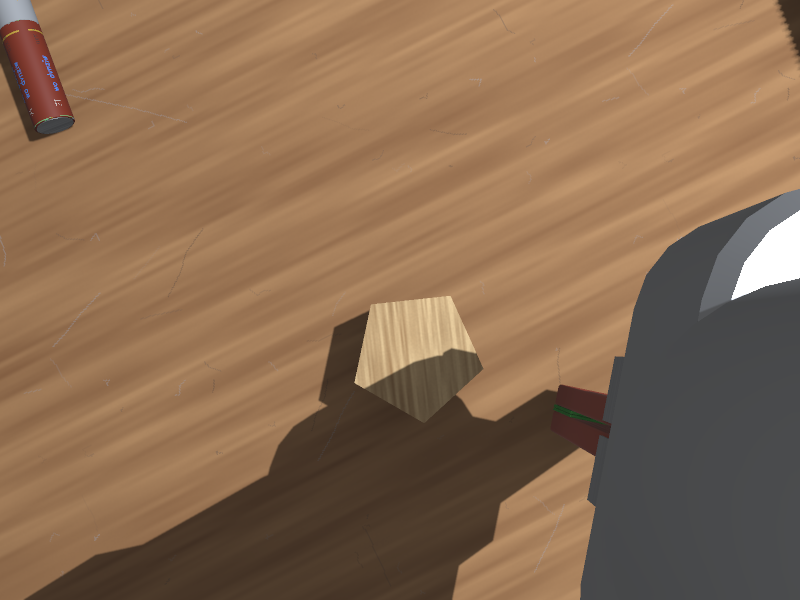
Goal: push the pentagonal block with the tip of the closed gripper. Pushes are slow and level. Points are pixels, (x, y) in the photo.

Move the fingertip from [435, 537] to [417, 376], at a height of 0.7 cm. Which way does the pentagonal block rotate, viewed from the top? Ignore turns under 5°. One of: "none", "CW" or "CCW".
none
